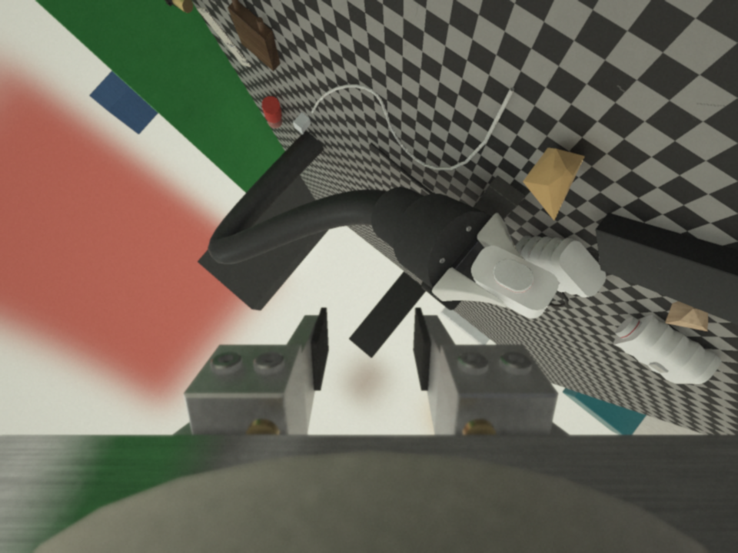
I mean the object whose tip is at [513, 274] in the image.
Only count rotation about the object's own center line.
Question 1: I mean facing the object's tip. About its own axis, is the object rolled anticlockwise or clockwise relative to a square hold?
anticlockwise
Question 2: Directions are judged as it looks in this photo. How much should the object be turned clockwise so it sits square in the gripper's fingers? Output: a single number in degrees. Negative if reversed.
8
